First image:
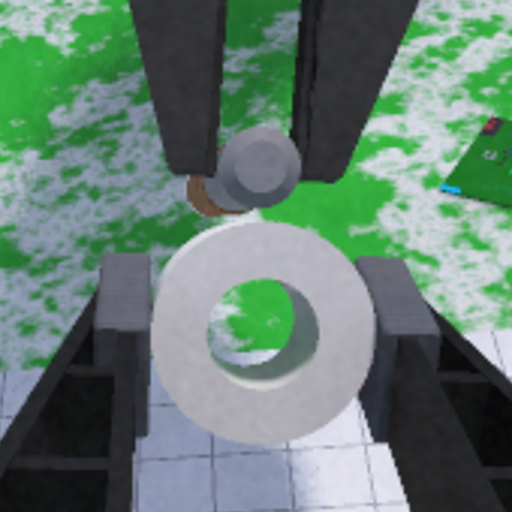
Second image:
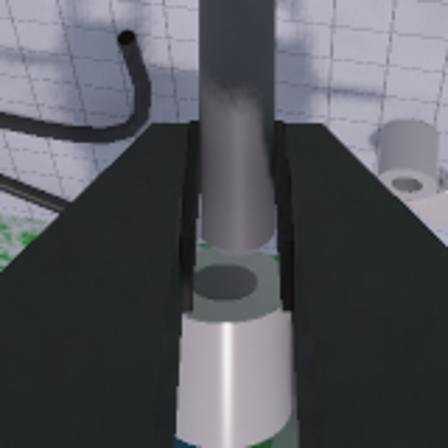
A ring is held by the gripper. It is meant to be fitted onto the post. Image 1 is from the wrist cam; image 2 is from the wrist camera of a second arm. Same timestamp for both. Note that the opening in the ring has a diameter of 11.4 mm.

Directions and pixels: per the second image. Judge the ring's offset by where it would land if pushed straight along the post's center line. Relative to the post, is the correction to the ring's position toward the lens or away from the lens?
Toward the lens
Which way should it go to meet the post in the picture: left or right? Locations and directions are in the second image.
Right
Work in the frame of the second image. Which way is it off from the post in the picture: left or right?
Left
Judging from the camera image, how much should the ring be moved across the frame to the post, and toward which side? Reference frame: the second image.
2.0 mm toward the right
